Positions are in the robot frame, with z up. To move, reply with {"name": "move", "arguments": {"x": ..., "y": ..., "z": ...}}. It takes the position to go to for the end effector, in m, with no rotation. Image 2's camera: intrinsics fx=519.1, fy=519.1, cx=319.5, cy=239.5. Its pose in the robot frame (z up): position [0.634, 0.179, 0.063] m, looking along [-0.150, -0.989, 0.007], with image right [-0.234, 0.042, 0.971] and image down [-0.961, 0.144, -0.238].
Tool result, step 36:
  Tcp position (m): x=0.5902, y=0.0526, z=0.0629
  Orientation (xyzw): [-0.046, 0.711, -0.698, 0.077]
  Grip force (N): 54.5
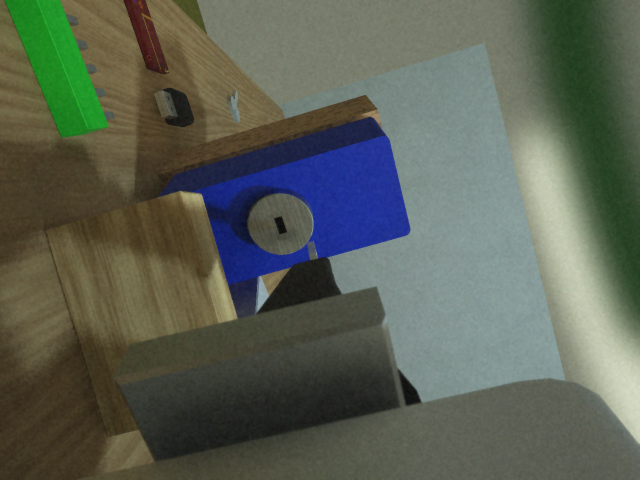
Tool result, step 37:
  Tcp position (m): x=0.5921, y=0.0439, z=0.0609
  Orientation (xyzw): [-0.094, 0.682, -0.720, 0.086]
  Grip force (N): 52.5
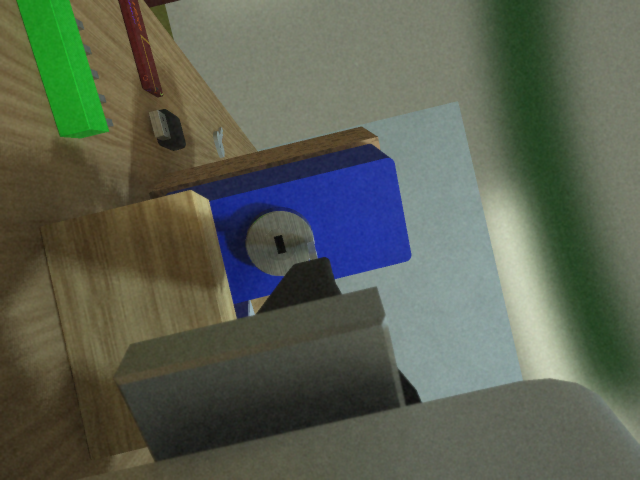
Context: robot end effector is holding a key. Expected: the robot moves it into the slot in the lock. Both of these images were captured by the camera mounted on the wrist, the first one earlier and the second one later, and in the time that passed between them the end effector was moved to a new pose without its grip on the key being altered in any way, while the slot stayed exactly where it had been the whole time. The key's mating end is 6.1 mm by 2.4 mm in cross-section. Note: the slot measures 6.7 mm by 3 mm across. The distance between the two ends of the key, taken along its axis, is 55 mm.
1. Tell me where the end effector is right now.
x=0.5921, y=0.0439, z=0.0609
